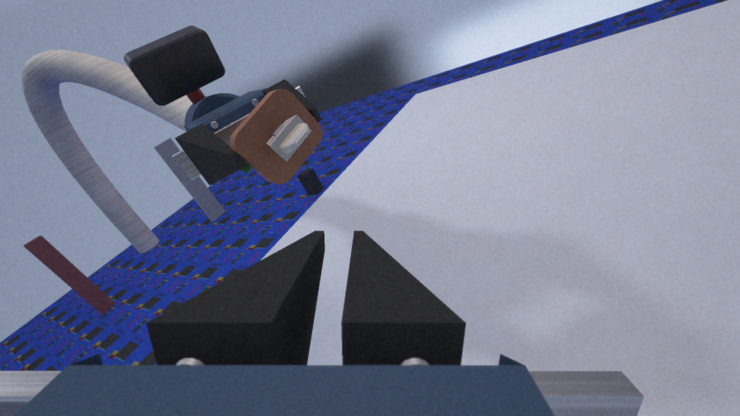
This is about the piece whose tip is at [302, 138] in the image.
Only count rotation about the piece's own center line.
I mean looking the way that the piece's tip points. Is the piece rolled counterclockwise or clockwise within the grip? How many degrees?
Clockwise, 17°
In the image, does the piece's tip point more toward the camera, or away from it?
Toward
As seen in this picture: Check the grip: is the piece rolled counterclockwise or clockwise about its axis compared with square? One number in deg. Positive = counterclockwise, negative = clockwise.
17
